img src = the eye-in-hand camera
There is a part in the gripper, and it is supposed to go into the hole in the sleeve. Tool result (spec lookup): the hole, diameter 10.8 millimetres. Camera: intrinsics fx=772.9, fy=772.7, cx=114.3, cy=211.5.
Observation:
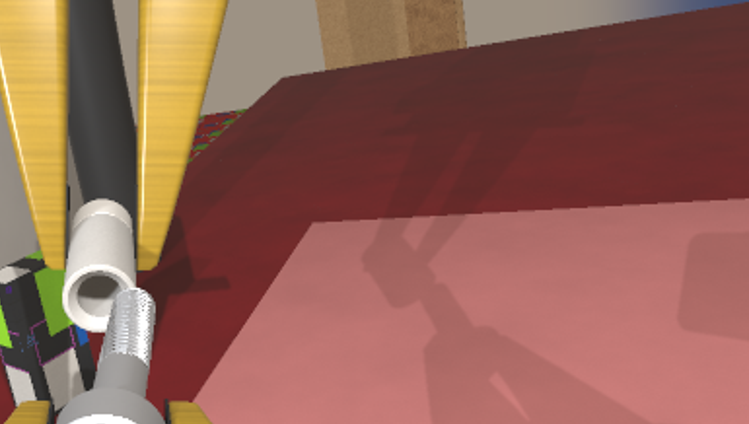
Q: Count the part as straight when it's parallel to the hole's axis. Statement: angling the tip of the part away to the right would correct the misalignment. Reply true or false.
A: false
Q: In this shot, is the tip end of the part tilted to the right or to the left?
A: It's tilted to the right.
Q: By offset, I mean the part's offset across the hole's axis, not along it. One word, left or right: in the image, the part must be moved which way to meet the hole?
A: left
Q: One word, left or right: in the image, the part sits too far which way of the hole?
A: right
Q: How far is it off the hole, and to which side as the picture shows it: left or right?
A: 7.8 mm to the right
